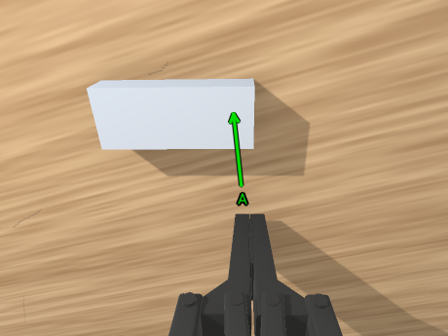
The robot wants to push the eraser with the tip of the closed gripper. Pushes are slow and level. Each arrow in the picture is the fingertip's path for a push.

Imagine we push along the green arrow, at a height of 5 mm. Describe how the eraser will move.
It slides, and turns counterclockwise by about 30° (seen from above).
